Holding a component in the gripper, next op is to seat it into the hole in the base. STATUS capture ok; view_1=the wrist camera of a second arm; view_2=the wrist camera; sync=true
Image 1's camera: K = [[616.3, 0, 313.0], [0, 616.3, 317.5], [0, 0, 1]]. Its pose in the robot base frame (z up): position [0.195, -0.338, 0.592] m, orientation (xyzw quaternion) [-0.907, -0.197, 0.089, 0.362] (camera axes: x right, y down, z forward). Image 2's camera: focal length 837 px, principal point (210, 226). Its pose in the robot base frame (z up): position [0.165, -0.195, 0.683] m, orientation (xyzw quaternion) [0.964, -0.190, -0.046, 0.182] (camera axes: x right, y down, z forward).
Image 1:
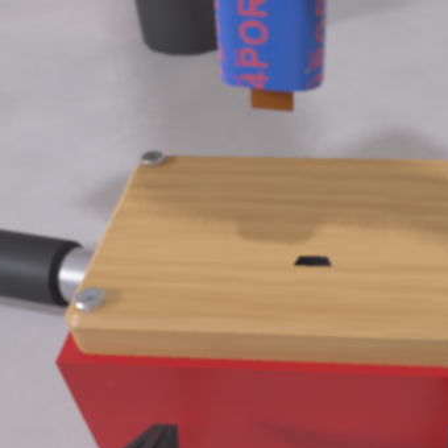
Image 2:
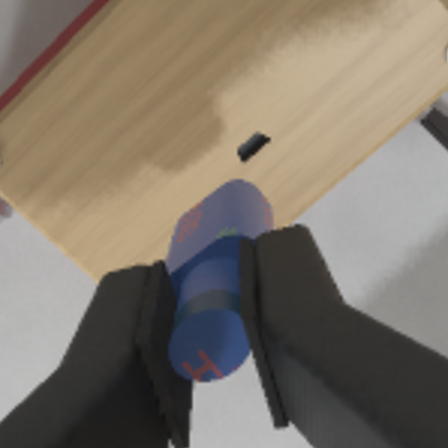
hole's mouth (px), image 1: (312, 261)
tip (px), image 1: (273, 106)
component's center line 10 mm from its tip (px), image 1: (272, 50)
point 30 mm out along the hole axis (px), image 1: (309, 139)
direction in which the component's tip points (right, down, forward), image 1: [-0.03, 0.75, 0.67]
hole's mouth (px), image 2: (252, 146)
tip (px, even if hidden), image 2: (224, 215)
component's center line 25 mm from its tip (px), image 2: (219, 258)
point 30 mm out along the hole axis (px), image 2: (256, 189)
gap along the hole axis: 35 mm
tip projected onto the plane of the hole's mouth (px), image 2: (225, 160)
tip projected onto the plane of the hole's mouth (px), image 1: (284, 255)
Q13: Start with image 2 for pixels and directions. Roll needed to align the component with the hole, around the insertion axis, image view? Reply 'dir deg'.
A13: ccw 5
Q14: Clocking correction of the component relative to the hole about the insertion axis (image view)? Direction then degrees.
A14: CCW 5 deg
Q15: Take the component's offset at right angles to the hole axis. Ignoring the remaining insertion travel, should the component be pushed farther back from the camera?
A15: No.
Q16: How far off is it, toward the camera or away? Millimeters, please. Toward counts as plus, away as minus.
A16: -3 mm
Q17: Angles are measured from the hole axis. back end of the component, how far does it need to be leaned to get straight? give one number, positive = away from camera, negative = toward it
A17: +5°
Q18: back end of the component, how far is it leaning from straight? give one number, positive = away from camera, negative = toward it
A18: -5°
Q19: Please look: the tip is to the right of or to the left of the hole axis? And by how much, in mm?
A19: 6 mm left
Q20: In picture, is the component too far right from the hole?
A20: No
